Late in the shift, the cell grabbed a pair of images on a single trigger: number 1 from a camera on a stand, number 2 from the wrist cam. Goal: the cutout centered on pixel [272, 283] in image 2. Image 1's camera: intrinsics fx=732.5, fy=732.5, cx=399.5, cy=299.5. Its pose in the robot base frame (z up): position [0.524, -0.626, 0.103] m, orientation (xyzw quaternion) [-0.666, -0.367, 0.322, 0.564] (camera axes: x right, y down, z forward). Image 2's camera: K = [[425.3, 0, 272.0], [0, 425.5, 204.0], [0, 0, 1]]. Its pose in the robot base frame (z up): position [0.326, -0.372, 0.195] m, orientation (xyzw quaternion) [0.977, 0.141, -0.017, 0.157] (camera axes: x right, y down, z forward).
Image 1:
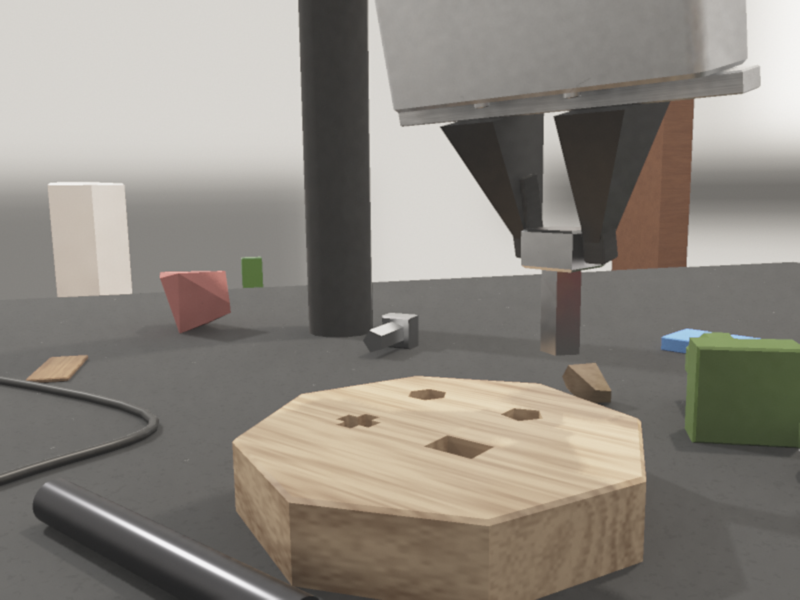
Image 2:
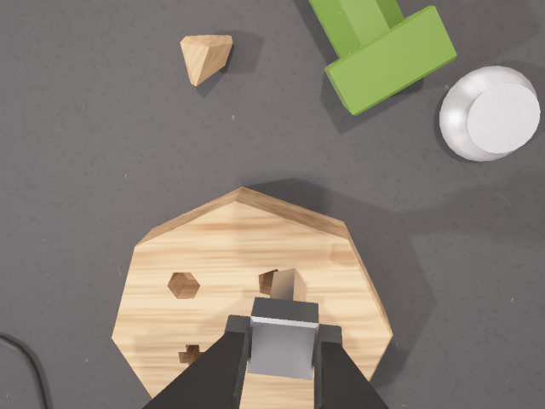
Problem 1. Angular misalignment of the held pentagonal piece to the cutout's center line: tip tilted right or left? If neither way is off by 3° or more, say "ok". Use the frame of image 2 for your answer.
ok
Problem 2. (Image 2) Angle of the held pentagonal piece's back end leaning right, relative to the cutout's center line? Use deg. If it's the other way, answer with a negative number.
0.0
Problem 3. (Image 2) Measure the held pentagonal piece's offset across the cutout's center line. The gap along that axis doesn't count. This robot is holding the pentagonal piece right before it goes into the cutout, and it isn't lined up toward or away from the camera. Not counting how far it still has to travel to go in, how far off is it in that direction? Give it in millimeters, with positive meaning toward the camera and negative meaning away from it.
+12.6 mm
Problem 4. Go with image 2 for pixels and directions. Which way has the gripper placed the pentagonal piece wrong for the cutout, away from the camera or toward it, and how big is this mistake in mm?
Toward the camera, 12.6 mm.
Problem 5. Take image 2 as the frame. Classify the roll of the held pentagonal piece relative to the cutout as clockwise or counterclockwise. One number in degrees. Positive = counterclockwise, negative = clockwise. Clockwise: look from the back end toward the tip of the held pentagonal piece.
-7.8
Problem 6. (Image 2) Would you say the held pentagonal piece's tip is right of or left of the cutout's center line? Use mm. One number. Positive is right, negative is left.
6.3
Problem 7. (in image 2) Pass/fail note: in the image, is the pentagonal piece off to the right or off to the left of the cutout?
Off to the right
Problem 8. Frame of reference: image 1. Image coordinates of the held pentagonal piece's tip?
(561, 351)
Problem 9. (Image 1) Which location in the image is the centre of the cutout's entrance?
(522, 414)
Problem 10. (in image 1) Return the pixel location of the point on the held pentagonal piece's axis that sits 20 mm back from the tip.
(562, 293)
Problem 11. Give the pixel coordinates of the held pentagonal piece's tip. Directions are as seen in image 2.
(288, 283)
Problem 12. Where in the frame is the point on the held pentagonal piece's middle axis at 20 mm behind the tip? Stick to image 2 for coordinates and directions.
(285, 310)
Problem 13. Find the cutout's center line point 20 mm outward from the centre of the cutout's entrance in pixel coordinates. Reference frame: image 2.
(269, 307)
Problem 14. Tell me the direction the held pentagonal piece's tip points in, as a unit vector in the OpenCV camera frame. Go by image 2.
[0.08, -0.30, 0.95]
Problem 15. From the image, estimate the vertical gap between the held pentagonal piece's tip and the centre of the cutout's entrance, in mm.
21.3
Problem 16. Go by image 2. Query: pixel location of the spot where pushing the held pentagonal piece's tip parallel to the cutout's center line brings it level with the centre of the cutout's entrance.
(290, 260)
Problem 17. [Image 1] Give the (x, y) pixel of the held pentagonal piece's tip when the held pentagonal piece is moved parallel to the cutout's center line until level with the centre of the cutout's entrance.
(560, 410)
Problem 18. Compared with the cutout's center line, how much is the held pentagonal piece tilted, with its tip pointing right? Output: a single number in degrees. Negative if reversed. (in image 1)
0.0
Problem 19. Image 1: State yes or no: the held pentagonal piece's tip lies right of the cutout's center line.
Yes
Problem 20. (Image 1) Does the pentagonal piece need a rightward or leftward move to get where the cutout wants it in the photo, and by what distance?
Leftward, 12.7 mm
